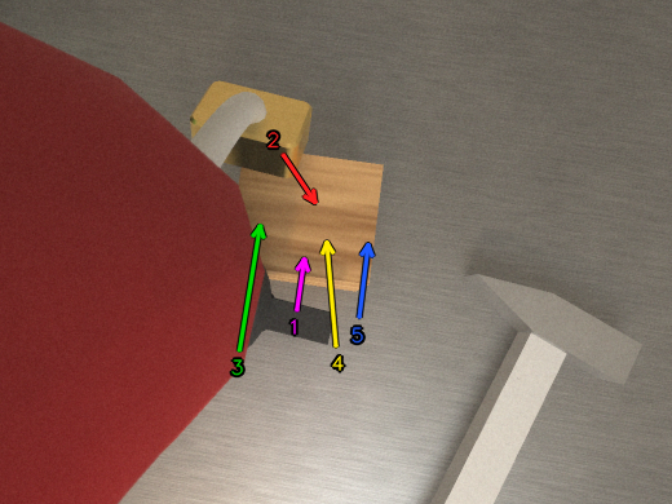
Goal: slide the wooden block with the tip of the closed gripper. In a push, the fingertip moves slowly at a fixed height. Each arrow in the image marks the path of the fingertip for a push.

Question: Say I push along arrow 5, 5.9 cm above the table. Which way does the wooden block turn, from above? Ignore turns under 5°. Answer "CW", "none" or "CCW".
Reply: CCW
